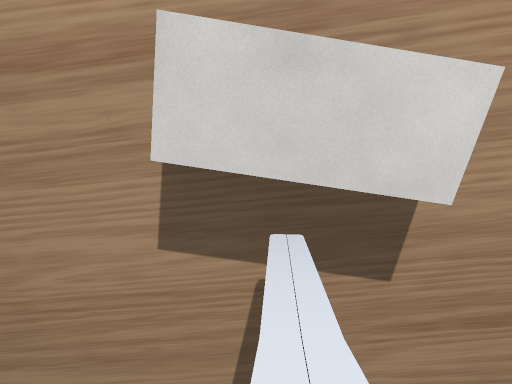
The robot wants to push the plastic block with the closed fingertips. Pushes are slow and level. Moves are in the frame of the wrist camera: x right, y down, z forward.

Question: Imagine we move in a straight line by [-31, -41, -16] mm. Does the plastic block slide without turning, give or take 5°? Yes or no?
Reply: No

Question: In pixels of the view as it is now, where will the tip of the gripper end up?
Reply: [205, 134]

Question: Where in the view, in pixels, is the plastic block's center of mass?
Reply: [312, 109]

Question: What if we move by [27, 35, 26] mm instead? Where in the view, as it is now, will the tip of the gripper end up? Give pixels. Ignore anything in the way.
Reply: [336, 304]
